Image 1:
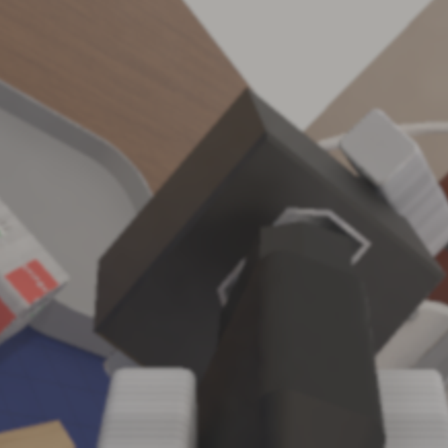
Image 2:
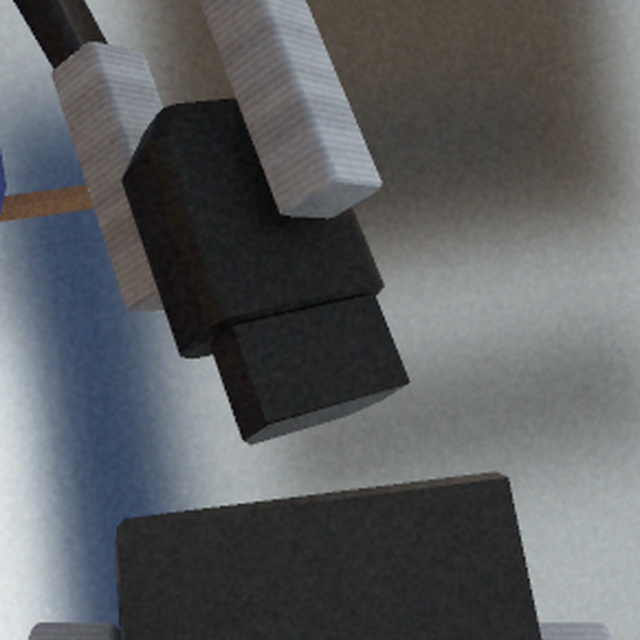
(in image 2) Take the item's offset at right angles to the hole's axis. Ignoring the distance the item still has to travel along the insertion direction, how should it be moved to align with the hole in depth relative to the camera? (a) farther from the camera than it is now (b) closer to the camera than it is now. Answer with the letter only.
b

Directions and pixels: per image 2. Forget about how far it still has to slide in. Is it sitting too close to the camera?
No

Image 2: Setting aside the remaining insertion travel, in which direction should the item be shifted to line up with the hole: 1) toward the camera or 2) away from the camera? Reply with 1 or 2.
1

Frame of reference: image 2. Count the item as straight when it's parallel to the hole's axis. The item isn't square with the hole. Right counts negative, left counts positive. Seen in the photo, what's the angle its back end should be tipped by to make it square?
-12.2°

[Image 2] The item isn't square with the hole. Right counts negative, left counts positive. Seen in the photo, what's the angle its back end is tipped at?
12.2°

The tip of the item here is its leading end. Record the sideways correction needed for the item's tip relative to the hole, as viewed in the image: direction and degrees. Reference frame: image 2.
Left, 12.2°

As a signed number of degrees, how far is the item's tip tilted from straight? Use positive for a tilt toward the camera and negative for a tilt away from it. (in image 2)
-3.2°

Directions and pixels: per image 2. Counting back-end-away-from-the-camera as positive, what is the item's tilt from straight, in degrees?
-3.2 degrees
